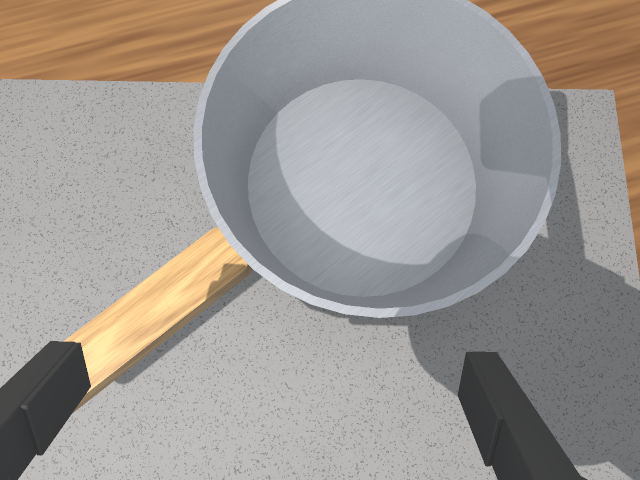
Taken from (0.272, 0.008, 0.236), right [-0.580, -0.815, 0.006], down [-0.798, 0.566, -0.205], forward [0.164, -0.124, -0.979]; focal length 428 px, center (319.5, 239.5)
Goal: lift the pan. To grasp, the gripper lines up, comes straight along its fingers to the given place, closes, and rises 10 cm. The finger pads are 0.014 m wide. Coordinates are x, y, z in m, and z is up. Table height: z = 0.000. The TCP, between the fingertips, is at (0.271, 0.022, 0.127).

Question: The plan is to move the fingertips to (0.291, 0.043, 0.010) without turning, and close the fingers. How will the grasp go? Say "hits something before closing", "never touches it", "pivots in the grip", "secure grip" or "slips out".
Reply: hits something before closing

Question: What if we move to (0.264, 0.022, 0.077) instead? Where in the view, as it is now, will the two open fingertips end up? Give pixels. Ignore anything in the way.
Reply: (169, 369) and (427, 376)

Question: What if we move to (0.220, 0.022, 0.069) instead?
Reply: (241, 471) and (497, 477)

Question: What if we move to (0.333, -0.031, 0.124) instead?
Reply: (145, 71) and (462, 79)

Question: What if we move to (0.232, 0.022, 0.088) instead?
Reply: (209, 457) and (498, 464)

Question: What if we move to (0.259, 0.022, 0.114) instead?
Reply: (132, 397) and (473, 405)

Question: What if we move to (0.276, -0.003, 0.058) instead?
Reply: (219, 303) and (443, 309)

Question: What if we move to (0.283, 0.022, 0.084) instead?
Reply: (133, 323) and (397, 330)

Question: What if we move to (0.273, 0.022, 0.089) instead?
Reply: (142, 348) and (418, 355)
